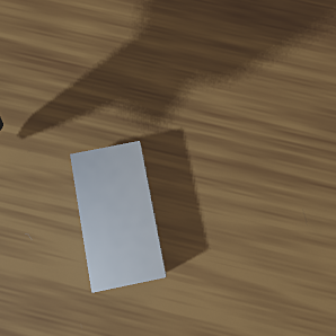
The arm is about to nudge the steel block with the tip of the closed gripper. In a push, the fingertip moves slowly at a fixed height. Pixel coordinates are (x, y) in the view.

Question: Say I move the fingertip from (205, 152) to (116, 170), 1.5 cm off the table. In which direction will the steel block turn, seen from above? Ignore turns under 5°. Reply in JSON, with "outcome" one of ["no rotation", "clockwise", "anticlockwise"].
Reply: {"outcome": "anticlockwise"}
